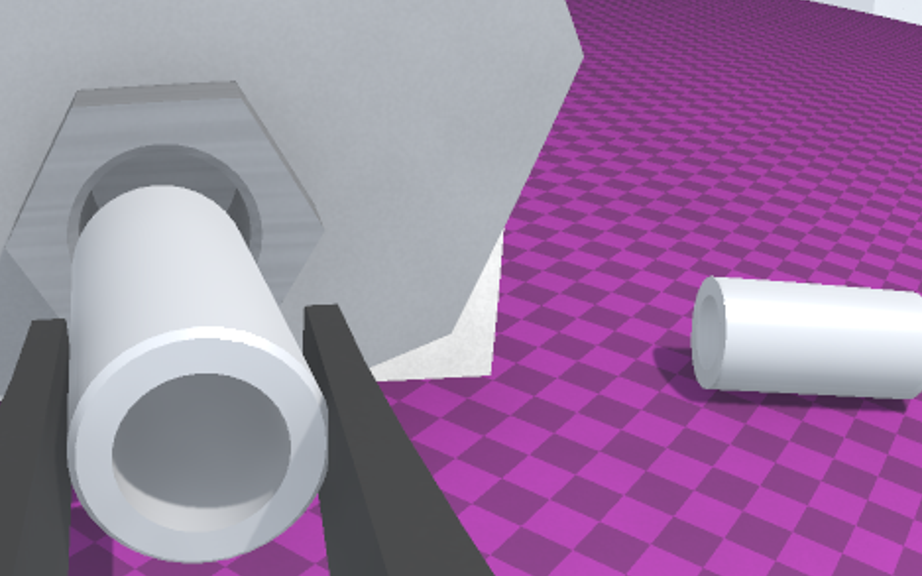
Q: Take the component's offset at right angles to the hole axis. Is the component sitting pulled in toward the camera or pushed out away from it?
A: Pushed out away from the camera, 1.0 mm.
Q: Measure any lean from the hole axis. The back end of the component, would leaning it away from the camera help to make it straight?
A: Yes
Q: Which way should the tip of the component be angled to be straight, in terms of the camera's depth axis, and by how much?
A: Toward the camera, 5°
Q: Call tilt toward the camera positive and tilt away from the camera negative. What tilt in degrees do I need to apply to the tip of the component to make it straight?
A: +5°
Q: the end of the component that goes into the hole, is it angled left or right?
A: left
